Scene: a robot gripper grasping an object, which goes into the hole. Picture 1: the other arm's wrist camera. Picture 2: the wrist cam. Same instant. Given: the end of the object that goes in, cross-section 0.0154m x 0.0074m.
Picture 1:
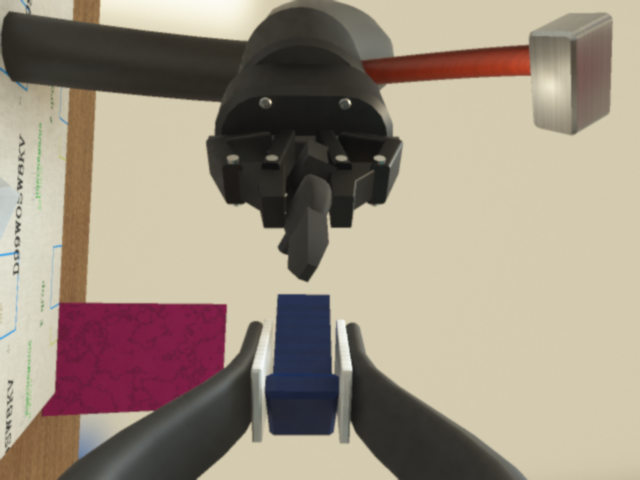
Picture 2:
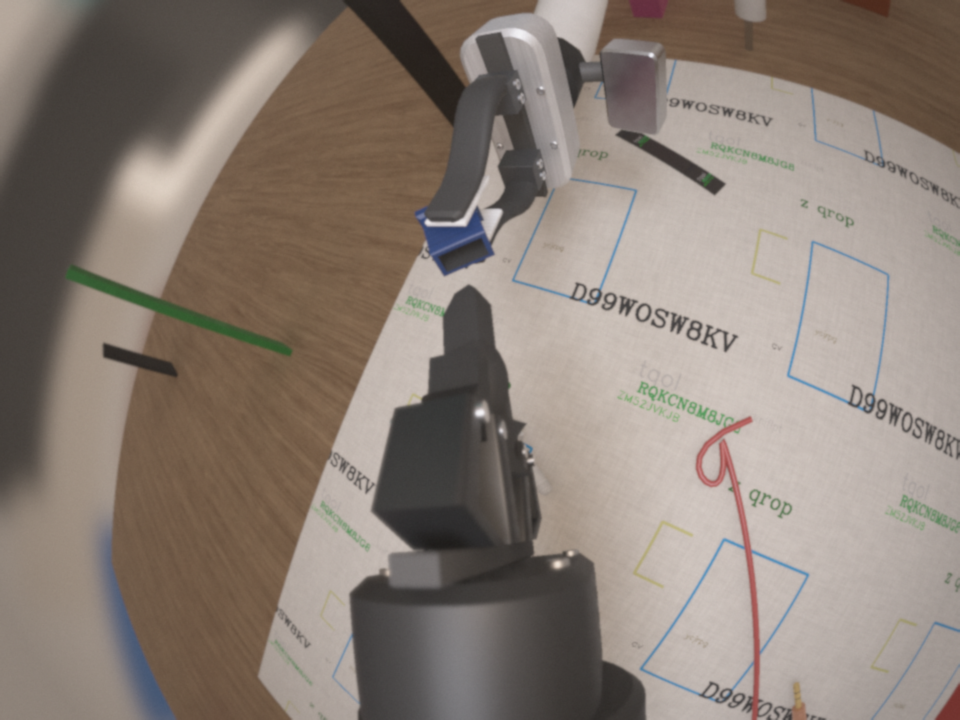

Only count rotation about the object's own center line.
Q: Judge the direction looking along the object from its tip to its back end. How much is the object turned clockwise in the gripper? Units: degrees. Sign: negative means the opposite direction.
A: +25.7

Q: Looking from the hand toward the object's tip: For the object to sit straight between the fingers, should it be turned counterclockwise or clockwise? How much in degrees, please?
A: Clockwise, 25.7°
